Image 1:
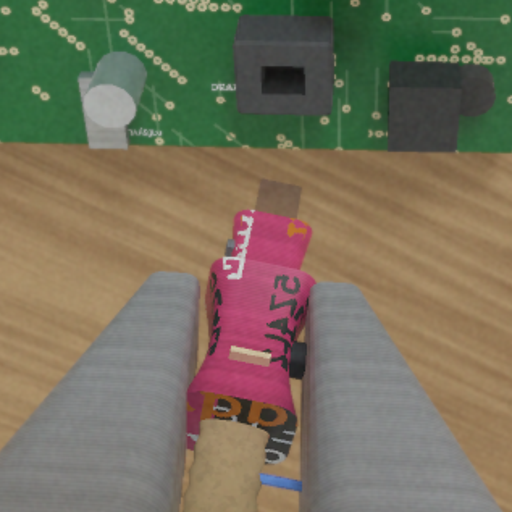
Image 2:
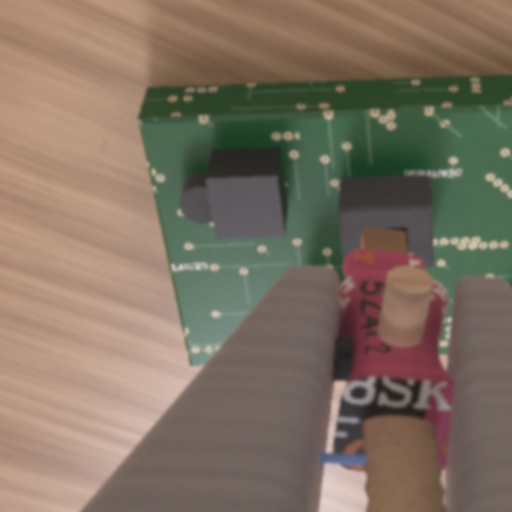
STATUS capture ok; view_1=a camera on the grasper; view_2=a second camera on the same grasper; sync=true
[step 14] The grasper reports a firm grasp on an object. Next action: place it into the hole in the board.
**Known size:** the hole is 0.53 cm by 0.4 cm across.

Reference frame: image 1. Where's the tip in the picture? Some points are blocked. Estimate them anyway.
(279, 192)
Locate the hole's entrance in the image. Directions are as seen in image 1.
(283, 80)
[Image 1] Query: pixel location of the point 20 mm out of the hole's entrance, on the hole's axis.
(268, 179)
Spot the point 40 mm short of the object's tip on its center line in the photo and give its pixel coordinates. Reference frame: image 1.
(221, 497)
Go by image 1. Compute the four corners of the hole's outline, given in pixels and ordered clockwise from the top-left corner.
(260, 66), (304, 66), (305, 94), (261, 94)
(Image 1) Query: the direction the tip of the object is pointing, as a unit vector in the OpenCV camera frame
[0.10, -0.70, 0.70]
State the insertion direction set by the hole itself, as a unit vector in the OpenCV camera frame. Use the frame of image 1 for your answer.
[0.04, -0.60, 0.80]
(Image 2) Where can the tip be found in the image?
(382, 241)
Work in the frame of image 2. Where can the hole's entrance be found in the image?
(387, 240)
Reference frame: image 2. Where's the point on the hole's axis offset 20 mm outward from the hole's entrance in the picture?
(386, 352)
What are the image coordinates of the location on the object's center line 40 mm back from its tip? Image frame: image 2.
(404, 484)
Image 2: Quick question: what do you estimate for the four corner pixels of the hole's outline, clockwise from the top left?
(365, 229), (407, 227), (408, 251), (367, 253)
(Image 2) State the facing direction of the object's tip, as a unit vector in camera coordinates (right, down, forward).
[-0.12, -0.47, 0.87]
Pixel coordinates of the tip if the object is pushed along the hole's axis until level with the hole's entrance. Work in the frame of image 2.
(382, 185)
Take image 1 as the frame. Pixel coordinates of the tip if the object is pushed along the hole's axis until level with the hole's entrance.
(286, 140)
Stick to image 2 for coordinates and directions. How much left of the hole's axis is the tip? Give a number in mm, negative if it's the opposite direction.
0.6
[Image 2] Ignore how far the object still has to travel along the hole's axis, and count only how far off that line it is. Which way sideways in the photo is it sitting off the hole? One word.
left
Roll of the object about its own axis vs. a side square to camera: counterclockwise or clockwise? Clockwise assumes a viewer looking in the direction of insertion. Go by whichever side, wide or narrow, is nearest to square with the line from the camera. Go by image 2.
clockwise
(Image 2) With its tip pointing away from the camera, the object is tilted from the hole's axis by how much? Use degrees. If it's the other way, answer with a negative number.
8.1
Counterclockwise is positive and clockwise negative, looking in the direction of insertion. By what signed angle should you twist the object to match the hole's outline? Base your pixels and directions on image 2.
+11.8°
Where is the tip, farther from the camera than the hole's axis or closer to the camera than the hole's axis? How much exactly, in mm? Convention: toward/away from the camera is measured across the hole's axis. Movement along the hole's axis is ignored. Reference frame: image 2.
closer, 8.8 mm
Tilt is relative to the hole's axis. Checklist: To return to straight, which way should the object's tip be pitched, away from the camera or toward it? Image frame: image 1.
The tip should be pitched 8.3° away from the camera.
